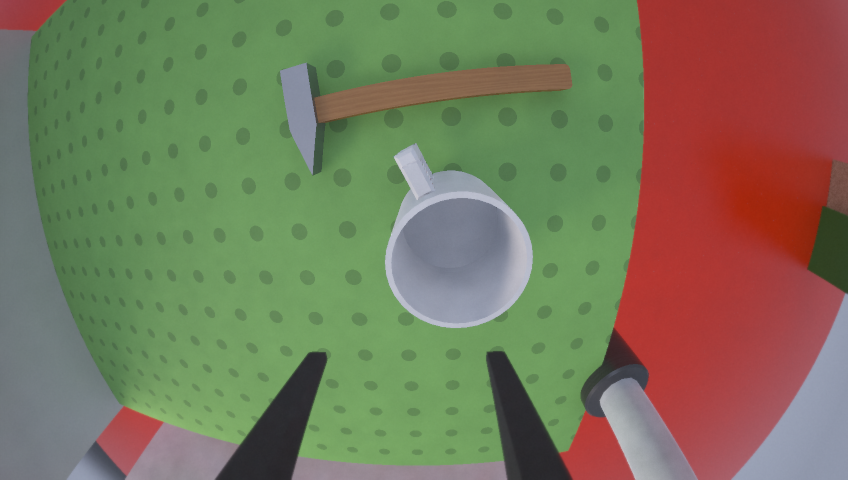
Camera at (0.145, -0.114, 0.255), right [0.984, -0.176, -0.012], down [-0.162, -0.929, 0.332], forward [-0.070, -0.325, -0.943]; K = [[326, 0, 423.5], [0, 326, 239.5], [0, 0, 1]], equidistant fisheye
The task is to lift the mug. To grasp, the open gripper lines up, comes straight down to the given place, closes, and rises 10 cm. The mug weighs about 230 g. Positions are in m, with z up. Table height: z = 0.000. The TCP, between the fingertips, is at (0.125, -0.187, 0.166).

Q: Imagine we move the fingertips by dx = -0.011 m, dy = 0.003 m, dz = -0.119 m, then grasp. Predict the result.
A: It's held firmly, and lifts cleanly.
